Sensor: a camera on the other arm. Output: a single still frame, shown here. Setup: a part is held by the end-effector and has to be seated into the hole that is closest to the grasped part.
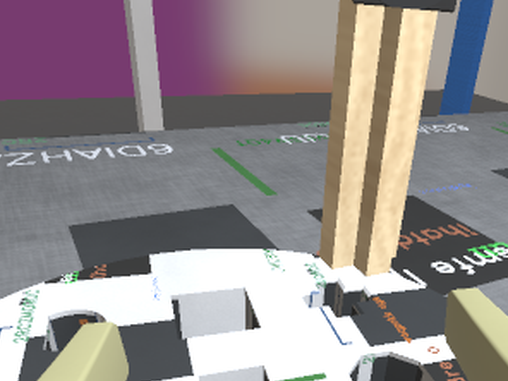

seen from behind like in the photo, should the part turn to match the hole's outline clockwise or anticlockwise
clockwise
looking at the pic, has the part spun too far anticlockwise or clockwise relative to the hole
anticlockwise
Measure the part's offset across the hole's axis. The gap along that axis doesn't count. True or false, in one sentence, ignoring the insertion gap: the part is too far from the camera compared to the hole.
False, it is not too far from the camera.
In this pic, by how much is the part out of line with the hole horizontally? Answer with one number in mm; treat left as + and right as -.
-6 mm
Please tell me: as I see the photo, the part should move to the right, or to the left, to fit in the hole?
To the left
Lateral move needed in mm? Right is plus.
-6 mm
